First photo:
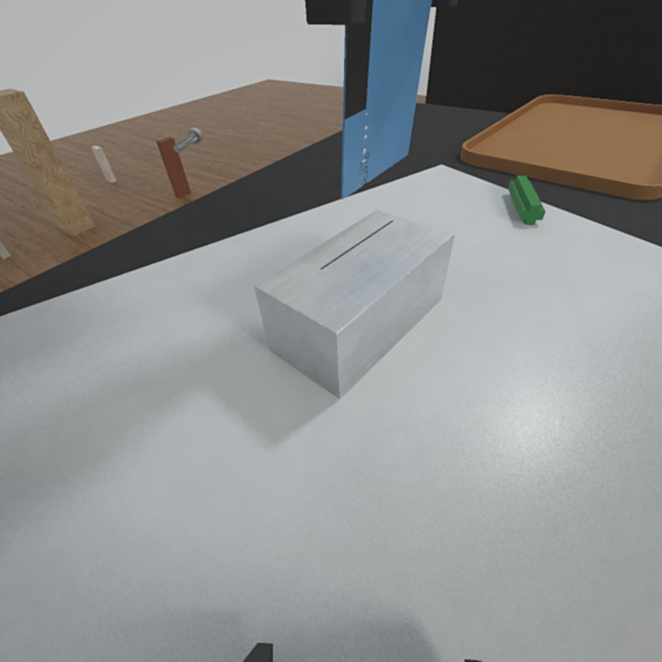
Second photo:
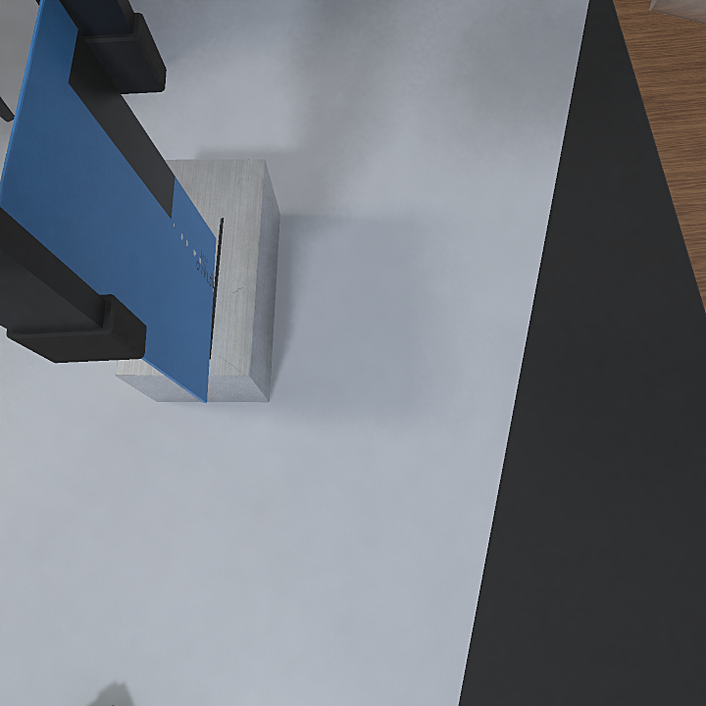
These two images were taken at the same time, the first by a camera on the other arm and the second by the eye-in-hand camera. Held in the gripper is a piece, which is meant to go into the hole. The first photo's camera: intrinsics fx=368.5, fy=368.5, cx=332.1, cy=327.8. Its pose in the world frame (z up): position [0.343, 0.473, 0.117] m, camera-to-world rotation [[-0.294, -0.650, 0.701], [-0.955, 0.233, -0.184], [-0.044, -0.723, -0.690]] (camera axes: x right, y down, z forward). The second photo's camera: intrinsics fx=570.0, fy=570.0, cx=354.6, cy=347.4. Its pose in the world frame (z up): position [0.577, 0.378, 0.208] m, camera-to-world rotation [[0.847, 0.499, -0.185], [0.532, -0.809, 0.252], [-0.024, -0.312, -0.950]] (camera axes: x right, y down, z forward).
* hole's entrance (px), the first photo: [359, 243]
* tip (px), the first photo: [377, 175]
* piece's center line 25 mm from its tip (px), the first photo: [382, 116]
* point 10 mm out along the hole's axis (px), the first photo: [359, 223]
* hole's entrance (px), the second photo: [215, 285]
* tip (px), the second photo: [210, 316]
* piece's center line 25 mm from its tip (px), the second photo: [176, 277]
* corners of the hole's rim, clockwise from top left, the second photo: [220, 220], [223, 220], [210, 356], [207, 356]
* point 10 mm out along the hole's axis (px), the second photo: [208, 273]
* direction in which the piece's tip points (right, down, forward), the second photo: [0.12, 0.35, 0.93]
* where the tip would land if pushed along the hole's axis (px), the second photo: [229, 341]
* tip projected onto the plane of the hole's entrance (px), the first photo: [375, 222]
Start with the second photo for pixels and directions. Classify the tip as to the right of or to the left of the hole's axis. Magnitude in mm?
6.1 mm right
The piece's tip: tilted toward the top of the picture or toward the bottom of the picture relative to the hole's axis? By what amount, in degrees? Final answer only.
3 deg down
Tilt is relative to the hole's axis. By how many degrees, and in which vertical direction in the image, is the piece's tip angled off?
3° down
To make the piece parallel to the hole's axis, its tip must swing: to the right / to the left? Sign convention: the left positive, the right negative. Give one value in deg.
6
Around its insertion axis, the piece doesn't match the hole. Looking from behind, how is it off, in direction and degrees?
Counter-clockwise by 3°
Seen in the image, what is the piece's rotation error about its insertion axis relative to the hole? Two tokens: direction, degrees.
anticlockwise 3
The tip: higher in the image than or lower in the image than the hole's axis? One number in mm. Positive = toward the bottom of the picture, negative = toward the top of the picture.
20.8
